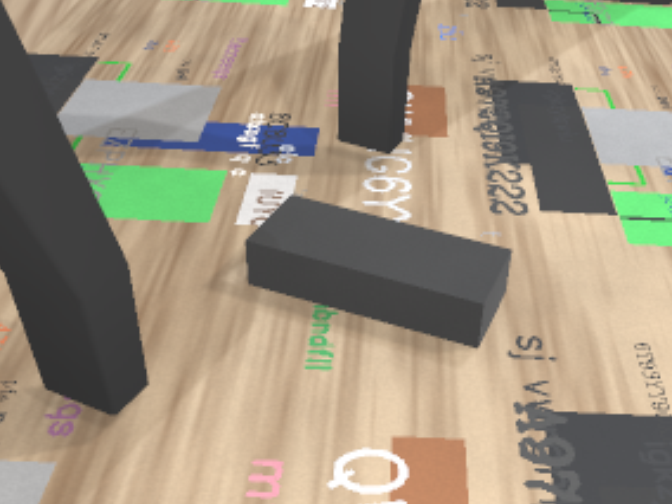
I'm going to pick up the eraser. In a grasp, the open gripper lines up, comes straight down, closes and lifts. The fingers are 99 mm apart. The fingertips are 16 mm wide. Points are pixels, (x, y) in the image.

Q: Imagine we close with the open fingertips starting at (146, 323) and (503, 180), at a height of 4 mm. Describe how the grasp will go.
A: It's held firmly, and lifts cleanly.
